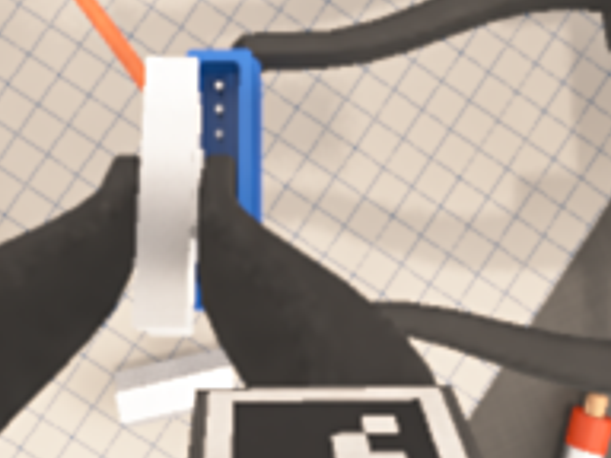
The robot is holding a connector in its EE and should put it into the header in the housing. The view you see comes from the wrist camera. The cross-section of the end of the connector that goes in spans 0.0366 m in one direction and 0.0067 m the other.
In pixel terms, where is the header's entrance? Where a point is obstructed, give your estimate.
[217, 169]
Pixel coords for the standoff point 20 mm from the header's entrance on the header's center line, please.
[209, 146]
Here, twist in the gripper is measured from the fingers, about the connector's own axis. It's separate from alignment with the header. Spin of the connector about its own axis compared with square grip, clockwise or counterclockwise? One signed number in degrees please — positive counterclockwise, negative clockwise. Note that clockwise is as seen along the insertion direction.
-0.8
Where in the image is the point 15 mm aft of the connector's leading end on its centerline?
[168, 195]
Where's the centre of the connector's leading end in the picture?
[175, 217]
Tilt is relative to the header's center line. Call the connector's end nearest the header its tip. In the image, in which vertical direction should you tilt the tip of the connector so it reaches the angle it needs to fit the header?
Up
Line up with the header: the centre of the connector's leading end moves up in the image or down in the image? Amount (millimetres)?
8.1 mm up
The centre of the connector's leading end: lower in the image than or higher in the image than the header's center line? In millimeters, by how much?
8.1 mm lower
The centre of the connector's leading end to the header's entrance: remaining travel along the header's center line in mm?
Unclear from nearly end-on: about 0 to 17 mm. A look from the side would help.
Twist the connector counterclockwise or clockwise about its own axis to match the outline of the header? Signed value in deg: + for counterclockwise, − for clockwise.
+0.8
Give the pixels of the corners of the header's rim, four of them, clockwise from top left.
[198, 61], [239, 61], [238, 284], [194, 284]
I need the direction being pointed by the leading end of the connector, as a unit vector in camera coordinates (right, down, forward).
[-0.06, 0.35, 0.94]
